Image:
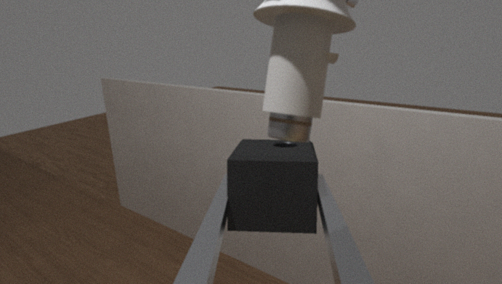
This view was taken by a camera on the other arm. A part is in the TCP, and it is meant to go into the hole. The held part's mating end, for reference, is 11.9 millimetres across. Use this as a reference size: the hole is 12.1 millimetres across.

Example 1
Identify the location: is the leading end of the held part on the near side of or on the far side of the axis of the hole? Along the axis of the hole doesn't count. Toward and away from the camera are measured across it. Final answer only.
near side
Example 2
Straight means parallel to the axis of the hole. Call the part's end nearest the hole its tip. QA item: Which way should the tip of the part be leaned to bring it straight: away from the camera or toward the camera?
The tip should be leaned 7° away from the camera.
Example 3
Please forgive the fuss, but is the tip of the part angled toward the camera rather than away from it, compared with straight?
Yes
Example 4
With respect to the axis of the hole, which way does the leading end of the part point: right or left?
left
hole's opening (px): (285, 144)
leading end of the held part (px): (288, 138)
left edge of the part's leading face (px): (268, 136)
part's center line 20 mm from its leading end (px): (297, 67)
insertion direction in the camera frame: [-0.01, 0.99, 0.12]
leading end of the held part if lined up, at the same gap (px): (286, 108)
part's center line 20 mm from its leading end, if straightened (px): (289, 66)
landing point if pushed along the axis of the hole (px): (287, 203)
